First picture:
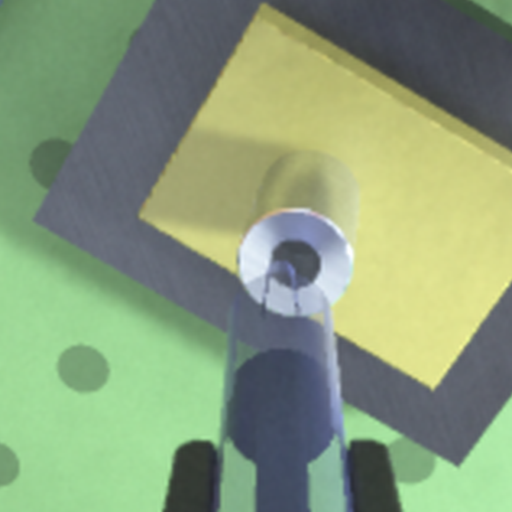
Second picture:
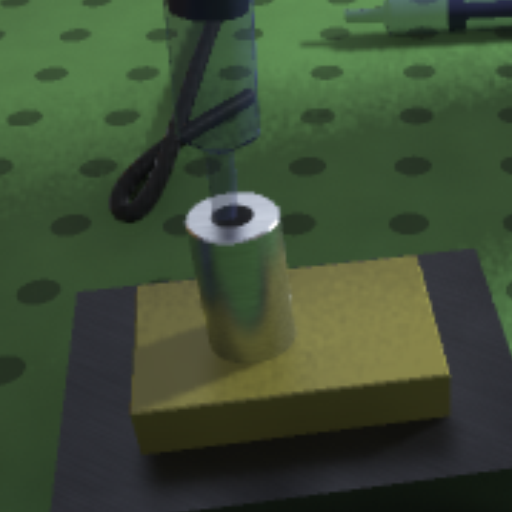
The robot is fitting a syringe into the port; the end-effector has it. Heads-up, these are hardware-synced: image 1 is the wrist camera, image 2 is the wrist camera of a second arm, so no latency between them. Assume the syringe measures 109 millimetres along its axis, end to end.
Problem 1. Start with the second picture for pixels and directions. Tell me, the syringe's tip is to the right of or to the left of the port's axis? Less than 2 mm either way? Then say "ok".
ok
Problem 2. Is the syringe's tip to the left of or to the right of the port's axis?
left
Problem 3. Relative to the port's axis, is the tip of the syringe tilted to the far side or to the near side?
near side
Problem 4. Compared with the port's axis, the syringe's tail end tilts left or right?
right
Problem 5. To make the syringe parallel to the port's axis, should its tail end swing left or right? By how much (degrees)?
left, 5°
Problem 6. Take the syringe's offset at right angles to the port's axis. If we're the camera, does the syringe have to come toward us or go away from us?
away from us
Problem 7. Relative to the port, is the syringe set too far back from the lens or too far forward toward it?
Too far forward toward the lens, 2 mm.
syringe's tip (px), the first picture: (280, 273)
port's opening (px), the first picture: (294, 264)
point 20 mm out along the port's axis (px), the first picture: (282, 318)
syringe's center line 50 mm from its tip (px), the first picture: (281, 435)
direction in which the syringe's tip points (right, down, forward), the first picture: [-0.01, -0.28, 0.96]
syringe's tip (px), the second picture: (224, 214)
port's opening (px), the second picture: (232, 216)
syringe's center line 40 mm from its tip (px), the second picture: (209, 12)
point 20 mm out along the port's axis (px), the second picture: (216, 125)
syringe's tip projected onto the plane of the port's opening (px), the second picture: (225, 222)
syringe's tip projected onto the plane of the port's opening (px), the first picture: (281, 269)
